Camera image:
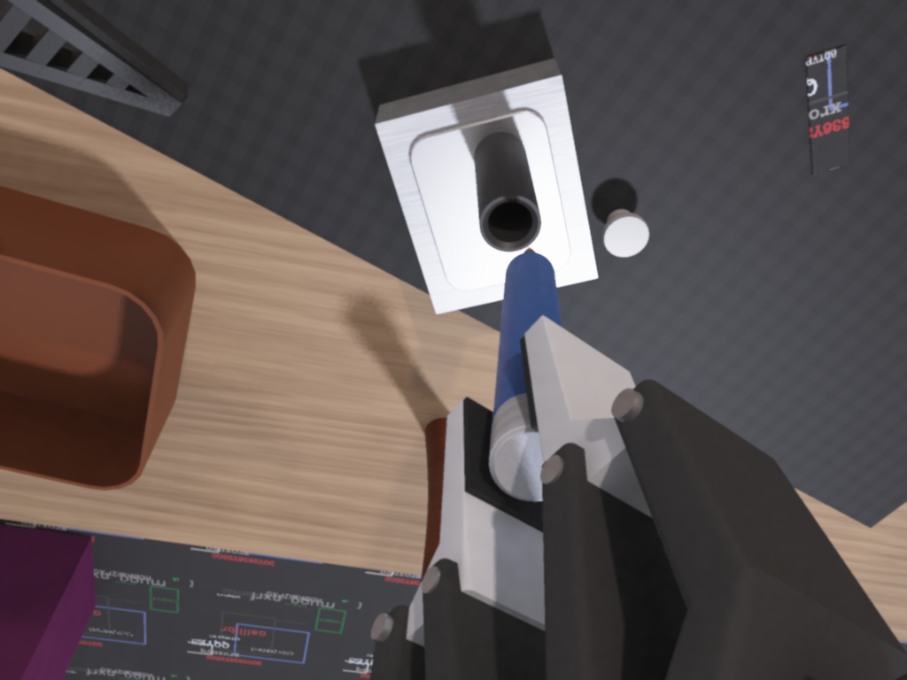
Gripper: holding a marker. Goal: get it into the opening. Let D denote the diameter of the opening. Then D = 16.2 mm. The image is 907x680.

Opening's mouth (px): (510, 224)
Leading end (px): (529, 248)
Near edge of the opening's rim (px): (506, 204)
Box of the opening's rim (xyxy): [488, 203, 533, 244]
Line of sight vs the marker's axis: 15°
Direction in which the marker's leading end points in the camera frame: [0.09, -0.38, 0.92]
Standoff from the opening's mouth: 10 mm
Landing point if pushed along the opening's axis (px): (527, 236)
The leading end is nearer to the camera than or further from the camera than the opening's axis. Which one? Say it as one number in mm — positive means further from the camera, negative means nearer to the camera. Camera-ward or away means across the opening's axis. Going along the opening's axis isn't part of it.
6
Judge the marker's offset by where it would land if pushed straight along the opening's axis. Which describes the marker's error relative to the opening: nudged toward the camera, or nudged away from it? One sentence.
It's nudged away from the camera.
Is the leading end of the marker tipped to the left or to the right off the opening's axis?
Right
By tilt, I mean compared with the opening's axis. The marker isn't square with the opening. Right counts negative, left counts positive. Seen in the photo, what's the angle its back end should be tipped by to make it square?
-3°
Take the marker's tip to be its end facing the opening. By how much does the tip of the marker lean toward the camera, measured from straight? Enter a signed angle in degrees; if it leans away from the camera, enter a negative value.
-13°
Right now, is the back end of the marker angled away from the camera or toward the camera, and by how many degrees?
Toward the camera, 13 degrees
